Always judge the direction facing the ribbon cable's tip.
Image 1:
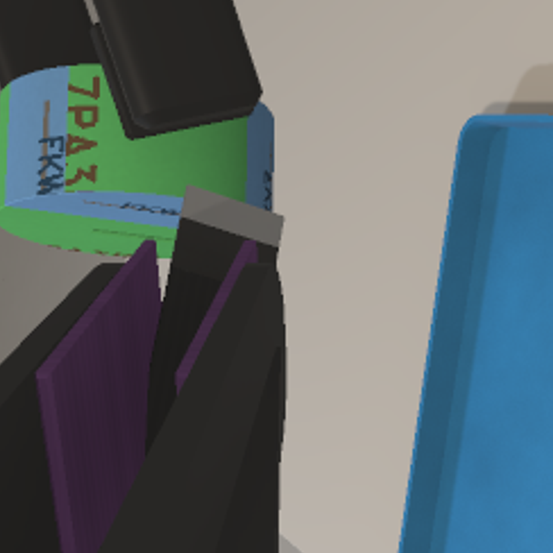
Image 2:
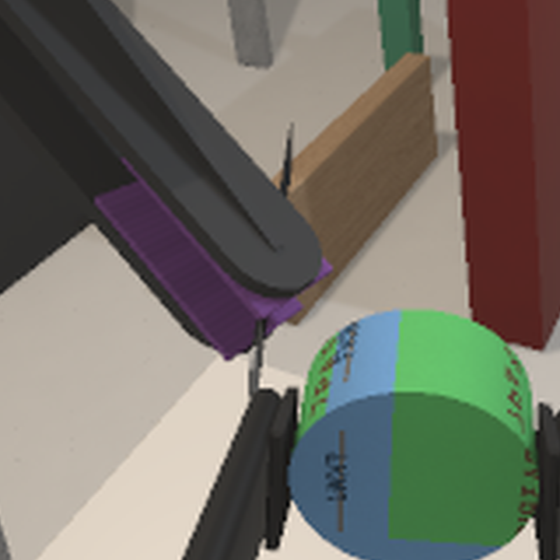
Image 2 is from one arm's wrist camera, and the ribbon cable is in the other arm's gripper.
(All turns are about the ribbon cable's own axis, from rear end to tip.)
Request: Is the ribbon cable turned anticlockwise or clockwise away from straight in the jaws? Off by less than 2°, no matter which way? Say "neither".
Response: Anticlockwise
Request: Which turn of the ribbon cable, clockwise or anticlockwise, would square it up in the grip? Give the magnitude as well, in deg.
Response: Clockwise, 30°
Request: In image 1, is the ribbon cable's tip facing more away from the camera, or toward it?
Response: Away
